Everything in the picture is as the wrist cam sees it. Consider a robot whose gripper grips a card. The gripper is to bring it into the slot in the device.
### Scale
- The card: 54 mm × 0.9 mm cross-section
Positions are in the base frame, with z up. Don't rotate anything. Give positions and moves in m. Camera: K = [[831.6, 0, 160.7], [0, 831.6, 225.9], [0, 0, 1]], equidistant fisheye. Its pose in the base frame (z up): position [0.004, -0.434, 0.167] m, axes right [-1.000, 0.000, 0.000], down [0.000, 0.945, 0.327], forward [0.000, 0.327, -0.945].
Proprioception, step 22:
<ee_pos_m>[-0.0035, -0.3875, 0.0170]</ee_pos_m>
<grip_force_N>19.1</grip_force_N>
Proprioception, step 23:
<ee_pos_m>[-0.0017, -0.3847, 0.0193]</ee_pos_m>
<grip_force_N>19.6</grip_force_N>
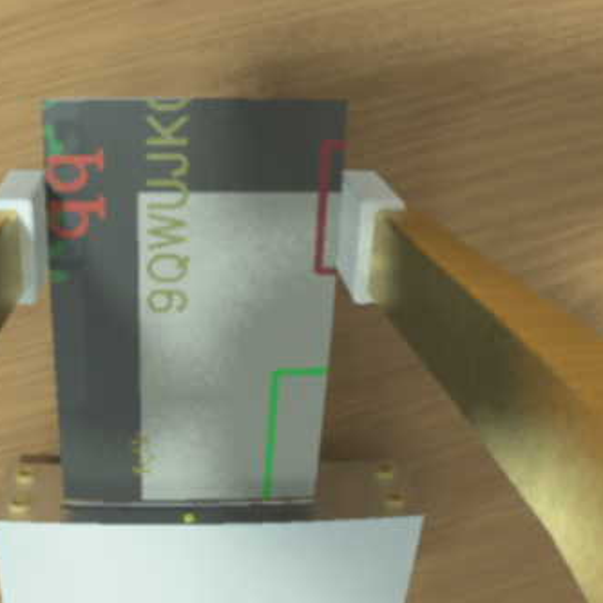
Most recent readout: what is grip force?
19.6 N
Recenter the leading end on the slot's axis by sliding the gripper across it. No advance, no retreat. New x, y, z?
[-0.0016, -0.3847, 0.0193]
